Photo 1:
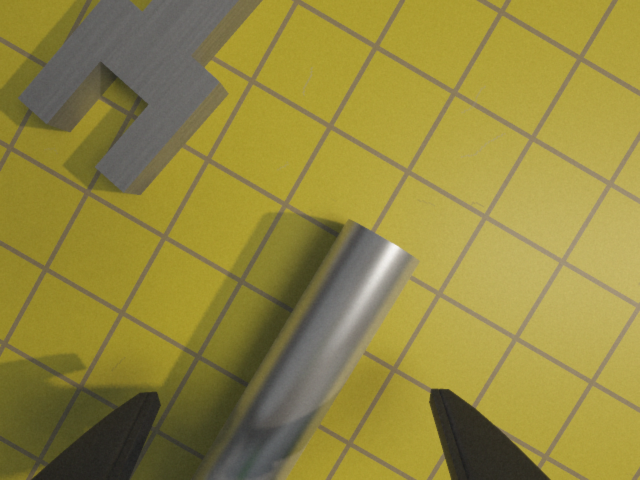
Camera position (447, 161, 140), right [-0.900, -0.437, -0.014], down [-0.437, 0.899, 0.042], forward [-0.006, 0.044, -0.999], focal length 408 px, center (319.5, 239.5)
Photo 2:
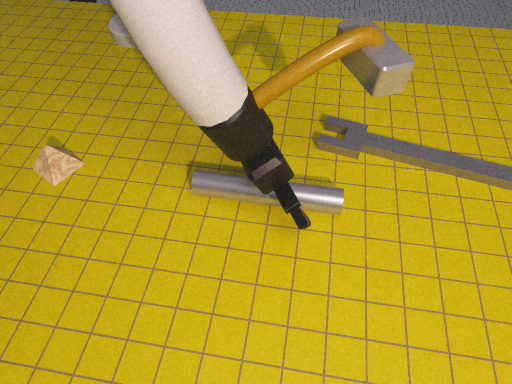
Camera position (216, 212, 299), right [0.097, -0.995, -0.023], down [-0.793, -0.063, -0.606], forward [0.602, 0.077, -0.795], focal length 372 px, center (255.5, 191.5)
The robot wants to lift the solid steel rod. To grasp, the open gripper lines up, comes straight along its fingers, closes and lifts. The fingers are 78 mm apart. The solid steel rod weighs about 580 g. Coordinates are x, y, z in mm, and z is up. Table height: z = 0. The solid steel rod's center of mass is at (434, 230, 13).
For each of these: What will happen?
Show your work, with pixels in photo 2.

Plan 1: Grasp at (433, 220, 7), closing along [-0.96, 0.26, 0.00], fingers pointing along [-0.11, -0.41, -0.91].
Open fingertips: (262, 229) and (288, 168)
Their height above the table: 7 mm
Way in: clear.
The fingers overlap it by 21 mm from their tips.
Width at the pads: 26 mm
Once gripped, the pads press on it about 10° from head-on.
Weight: about 580 g
Center of mass: (266, 191)
The pads can hold that.
Answer: It's held firmly, and lifts cleanly.
